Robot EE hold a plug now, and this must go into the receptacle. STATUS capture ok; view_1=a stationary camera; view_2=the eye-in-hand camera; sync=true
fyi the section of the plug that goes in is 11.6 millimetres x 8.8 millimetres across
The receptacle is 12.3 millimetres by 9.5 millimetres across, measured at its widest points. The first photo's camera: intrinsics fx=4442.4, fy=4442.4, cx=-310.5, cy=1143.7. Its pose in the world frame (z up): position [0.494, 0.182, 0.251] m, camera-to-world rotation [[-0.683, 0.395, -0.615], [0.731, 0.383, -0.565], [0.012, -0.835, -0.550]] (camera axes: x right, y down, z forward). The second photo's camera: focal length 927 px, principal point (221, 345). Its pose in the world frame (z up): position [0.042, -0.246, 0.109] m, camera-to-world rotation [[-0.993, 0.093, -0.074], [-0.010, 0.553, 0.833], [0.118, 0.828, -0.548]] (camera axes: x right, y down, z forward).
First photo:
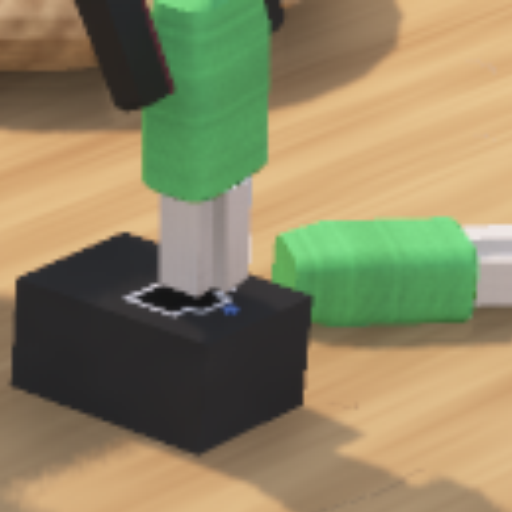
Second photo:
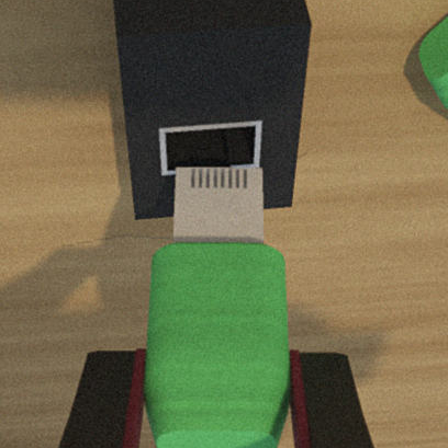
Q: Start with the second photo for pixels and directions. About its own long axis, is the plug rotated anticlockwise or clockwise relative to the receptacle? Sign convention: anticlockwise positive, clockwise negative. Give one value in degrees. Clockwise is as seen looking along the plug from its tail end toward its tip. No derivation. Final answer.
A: 0
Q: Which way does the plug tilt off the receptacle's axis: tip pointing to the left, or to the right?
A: right
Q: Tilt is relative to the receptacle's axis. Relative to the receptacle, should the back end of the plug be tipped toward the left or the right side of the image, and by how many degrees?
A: Toward the right side, 7 degrees
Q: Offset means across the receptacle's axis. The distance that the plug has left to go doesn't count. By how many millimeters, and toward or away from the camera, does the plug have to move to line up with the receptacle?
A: 3 mm toward the camera.
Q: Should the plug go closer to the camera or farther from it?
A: Closer
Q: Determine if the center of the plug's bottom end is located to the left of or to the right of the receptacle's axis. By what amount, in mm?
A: 0 mm
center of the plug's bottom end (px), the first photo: (204, 275)
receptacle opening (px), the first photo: (179, 293)
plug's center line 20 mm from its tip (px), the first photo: (205, 139)
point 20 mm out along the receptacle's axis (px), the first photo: (190, 152)
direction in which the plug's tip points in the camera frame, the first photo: [0.07, 0.78, 0.62]
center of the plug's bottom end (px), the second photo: (219, 183)
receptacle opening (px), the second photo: (210, 148)
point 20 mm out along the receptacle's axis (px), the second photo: (228, 261)
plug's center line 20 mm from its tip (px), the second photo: (218, 299)
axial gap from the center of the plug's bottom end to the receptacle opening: 3 mm
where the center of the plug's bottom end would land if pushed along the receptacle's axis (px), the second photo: (216, 165)
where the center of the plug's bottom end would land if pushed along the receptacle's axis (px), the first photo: (202, 298)
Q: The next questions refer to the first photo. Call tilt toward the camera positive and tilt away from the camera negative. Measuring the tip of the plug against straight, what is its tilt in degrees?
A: -6°
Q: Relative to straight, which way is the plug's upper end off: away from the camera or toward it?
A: Its upper end is off toward the camera.
